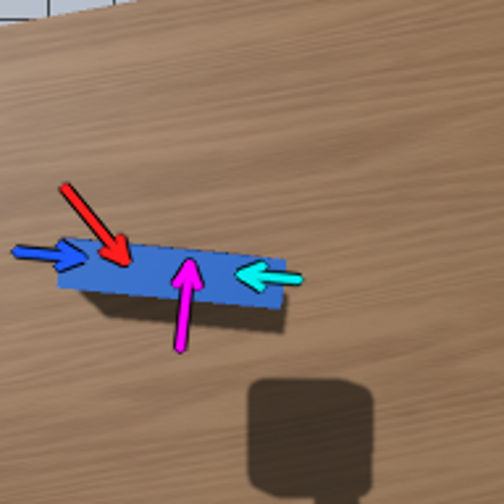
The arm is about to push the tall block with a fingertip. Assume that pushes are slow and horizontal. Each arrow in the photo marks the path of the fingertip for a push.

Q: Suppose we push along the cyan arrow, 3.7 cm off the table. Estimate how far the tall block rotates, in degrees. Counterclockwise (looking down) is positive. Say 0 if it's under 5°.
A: 0
